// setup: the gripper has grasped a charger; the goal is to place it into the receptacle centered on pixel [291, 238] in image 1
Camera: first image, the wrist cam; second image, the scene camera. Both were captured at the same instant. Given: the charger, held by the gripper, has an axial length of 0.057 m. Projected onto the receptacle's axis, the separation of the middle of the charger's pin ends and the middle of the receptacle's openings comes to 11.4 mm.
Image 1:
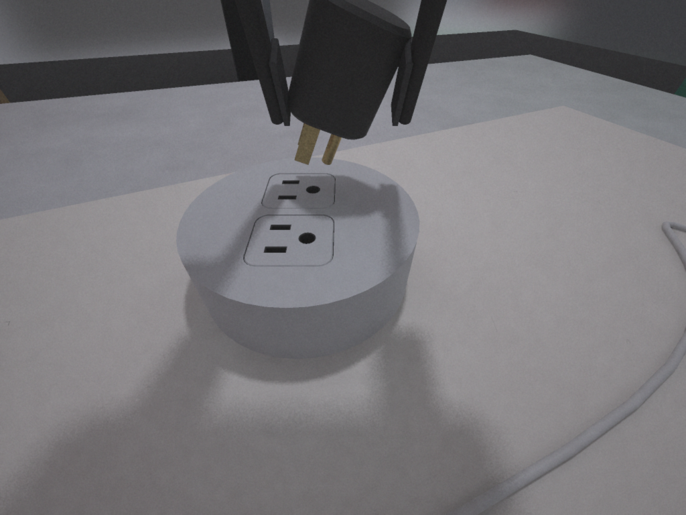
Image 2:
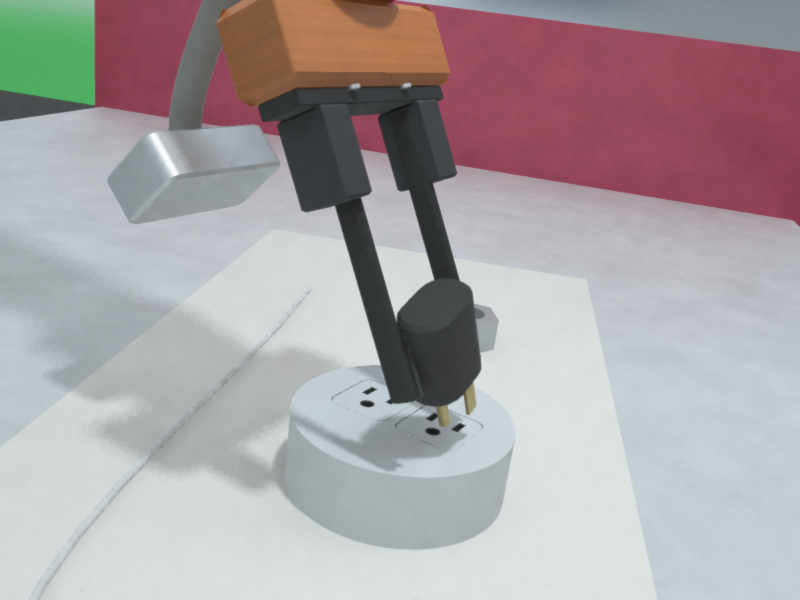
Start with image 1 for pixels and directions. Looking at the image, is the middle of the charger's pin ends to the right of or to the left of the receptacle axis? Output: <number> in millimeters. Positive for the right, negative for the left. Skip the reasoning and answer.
+12.4

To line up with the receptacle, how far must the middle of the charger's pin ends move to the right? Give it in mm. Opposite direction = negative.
-12.4

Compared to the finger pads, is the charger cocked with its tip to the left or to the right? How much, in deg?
left, 21°

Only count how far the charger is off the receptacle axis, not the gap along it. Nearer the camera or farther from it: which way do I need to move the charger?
Nearer the camera.

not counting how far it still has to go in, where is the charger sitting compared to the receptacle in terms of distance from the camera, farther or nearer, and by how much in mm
farther, 40.1 mm

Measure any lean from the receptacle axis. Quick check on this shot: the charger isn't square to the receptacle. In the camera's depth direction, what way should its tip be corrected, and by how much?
Toward the camera, 8°

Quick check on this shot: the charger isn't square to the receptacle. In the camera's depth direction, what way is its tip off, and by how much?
Away from the camera, 8°
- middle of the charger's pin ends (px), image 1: (313, 158)
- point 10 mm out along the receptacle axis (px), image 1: (288, 216)
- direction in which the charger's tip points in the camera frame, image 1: [-0.36, 0.60, 0.72]
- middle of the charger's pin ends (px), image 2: (451, 414)
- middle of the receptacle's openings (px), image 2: (374, 399)
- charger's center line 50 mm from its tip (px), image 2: (436, 316)
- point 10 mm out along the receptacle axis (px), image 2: (377, 379)
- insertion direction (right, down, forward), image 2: [-0.12, 0.94, 0.33]
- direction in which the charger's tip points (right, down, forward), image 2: [0.15, 0.82, 0.56]
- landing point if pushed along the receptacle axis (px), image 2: (448, 438)
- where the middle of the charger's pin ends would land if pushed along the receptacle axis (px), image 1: (315, 180)
